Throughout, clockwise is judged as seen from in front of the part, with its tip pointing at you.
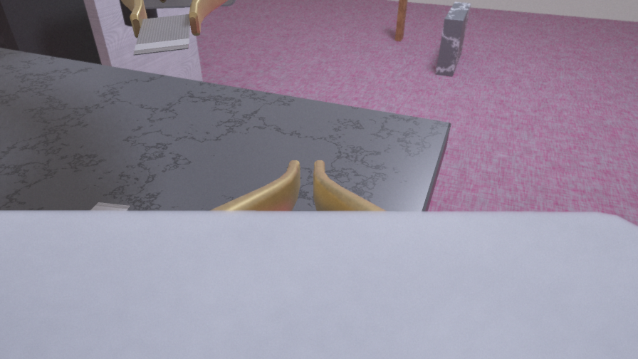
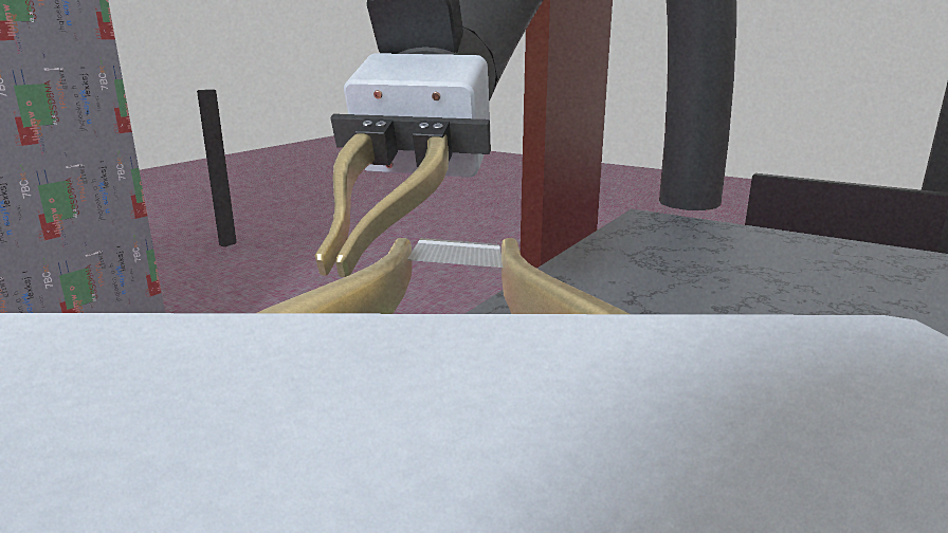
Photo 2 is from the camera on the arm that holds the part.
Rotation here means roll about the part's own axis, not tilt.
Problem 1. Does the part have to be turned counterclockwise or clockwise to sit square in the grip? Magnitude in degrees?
4° clockwise
